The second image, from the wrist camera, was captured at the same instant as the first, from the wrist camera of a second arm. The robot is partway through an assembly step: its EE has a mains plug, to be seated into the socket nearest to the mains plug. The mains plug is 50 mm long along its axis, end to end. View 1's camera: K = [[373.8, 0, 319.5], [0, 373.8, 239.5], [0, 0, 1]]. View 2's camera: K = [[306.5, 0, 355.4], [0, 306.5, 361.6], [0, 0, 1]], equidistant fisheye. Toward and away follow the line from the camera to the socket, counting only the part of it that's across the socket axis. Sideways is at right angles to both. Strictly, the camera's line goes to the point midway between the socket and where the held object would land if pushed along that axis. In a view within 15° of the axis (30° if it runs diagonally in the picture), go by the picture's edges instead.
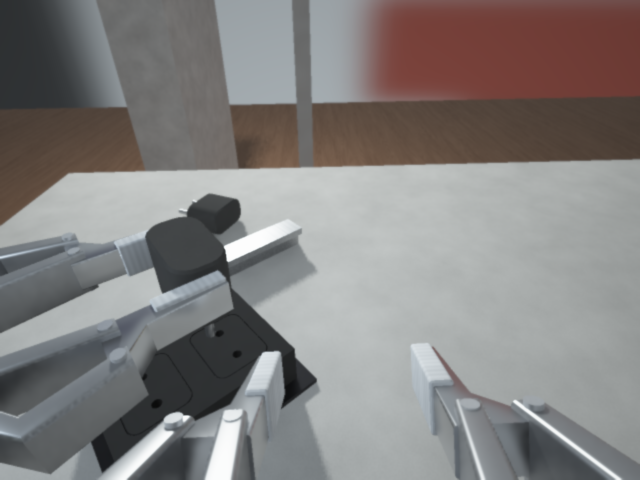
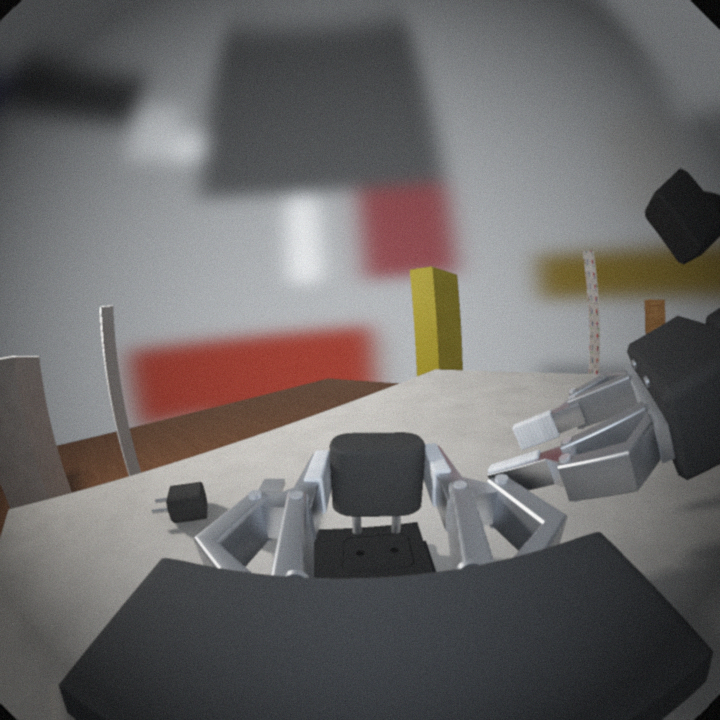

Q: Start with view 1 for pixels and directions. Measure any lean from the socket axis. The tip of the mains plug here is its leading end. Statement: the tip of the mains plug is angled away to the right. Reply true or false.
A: false

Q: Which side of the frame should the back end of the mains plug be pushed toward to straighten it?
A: Left

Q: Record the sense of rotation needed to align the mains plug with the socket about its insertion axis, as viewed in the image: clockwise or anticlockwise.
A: anticlockwise

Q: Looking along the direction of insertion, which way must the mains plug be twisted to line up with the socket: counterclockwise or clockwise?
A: counterclockwise

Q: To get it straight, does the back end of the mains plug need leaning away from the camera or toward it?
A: Away from the camera

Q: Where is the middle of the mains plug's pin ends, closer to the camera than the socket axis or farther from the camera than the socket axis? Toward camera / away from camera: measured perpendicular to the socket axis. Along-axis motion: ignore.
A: closer

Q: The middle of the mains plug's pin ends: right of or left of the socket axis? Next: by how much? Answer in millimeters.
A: left, 9.8 mm

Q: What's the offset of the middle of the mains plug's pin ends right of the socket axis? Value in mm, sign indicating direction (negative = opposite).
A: -9.8
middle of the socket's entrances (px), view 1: (228, 343)
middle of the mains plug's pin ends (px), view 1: (202, 322)
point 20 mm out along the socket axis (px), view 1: (222, 316)
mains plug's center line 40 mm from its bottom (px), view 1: (188, 259)
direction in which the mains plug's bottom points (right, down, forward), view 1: [-0.03, 0.81, 0.59]
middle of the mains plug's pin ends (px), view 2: (376, 532)
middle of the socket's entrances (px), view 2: (377, 551)
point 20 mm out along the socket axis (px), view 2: (375, 524)
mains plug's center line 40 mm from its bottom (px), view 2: (377, 461)
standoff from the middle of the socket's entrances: 23.0 mm
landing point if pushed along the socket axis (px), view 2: (378, 563)
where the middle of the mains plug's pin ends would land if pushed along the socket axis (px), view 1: (210, 353)

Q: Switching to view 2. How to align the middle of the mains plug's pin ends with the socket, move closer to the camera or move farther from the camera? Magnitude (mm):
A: farther, 10.2 mm

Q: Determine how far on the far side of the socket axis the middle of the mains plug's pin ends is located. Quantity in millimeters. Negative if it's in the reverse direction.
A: -10.2

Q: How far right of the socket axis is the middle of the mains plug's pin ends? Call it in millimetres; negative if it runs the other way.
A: +0.1
